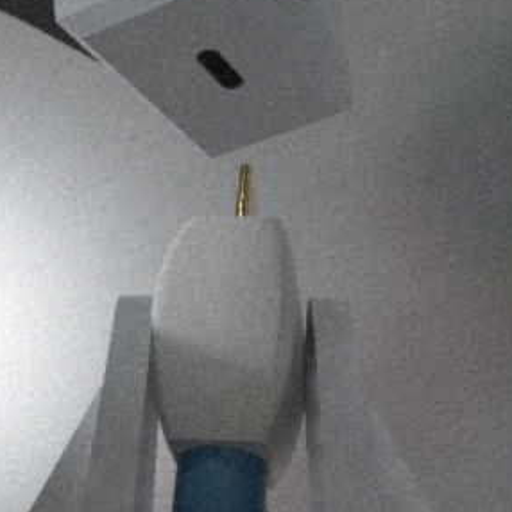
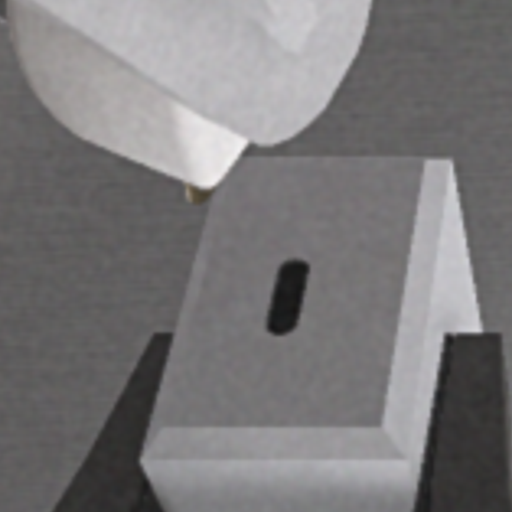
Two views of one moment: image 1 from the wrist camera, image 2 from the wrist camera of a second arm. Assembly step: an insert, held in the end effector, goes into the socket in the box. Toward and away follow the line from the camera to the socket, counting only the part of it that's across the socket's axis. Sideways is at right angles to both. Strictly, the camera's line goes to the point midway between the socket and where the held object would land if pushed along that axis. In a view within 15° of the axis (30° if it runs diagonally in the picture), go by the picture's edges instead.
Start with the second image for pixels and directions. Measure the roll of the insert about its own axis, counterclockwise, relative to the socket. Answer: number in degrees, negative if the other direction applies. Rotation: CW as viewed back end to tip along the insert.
-21
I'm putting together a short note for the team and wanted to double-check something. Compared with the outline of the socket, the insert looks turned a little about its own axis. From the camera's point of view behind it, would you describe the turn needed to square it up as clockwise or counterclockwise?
Counterclockwise
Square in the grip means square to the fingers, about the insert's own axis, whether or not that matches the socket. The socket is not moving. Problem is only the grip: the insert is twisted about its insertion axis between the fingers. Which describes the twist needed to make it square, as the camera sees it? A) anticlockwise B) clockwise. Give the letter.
B
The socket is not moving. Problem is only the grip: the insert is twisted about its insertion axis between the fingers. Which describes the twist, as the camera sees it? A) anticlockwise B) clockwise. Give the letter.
A
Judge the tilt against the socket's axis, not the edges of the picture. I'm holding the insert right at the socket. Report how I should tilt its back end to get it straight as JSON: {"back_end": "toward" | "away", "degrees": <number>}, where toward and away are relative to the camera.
{"back_end": "away", "degrees": 9}
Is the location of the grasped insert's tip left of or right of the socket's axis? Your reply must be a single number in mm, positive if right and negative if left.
-2
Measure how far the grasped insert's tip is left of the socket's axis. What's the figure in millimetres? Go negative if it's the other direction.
2
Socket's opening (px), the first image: (220, 69)
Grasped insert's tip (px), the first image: (248, 181)
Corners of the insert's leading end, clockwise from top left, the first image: (238, 163), (252, 163), (258, 199), (245, 198)
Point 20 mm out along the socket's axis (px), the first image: (236, 217)
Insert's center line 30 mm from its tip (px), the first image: (226, 433)
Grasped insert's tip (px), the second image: (217, 172)
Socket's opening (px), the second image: (287, 296)
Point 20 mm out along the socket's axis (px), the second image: (236, 134)
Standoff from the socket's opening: 16 mm
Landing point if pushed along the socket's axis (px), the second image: (261, 302)
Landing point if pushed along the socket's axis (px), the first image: (234, 60)
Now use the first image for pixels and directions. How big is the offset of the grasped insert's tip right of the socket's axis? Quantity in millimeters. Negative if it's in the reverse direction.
2
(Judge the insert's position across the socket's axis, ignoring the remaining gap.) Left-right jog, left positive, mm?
2 mm
